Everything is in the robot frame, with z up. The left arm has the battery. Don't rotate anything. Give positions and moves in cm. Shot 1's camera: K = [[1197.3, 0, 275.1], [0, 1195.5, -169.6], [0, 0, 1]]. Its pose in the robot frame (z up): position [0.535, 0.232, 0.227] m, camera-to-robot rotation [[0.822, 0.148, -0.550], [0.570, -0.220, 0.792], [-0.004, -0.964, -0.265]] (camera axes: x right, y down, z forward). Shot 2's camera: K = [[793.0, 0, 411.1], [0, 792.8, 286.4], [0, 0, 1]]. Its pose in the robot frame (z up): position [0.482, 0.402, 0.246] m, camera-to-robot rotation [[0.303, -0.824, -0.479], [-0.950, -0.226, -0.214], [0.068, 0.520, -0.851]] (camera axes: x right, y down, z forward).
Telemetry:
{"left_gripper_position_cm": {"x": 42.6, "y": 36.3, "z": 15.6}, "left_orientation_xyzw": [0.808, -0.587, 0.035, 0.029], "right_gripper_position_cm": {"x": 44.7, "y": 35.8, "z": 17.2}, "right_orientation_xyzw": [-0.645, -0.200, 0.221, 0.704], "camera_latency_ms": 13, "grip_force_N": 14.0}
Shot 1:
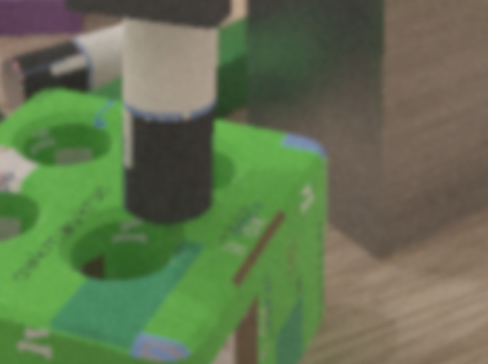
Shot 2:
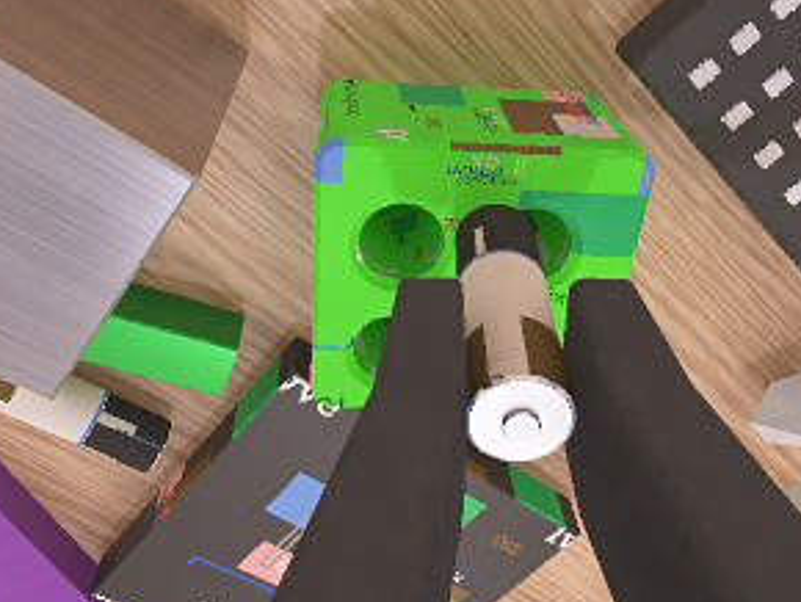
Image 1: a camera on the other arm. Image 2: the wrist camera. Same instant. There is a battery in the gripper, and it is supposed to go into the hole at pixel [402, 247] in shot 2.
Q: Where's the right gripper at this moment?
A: {"x": 44.7, "y": 35.8, "z": 17.2}

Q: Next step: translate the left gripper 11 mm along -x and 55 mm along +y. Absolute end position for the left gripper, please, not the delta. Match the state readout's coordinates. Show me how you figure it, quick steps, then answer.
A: Now at {"x": 42.6, "y": 36.3, "z": 15.6}
Move by {"x": -1.1, "y": 5.5, "z": 0.0}
x: 42.6 - 1.1 = 41.5
y: 36.3 + 5.5 = 41.8
z: 15.6 + 0.0 = 15.6
So: {"x": 41.5, "y": 41.8, "z": 15.6}

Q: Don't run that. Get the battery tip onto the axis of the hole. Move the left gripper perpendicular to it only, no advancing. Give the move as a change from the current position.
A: {"x": -0.8, "y": 1.5, "z": 0.0}

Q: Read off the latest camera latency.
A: 13 ms
